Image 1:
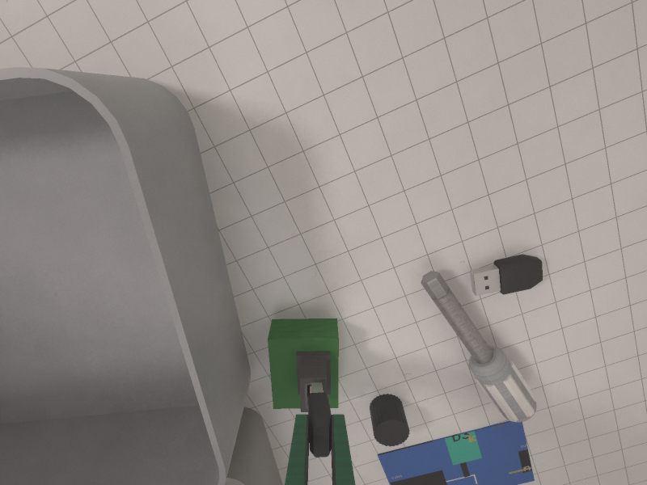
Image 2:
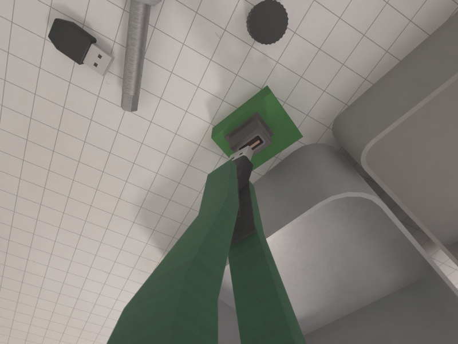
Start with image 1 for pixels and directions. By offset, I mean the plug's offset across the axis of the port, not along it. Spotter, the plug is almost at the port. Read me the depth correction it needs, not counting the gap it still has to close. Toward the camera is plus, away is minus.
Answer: -5 mm

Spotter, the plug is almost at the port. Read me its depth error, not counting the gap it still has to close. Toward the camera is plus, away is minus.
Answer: +5 mm

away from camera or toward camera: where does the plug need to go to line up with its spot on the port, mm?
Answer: away from camera, 5 mm

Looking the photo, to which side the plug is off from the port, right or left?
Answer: Right

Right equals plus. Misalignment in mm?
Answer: 1 mm

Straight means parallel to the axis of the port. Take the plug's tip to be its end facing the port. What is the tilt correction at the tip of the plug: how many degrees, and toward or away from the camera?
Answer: 16° toward the camera

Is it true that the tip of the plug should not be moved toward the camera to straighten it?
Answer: No

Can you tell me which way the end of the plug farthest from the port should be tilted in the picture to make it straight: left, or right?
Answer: Left
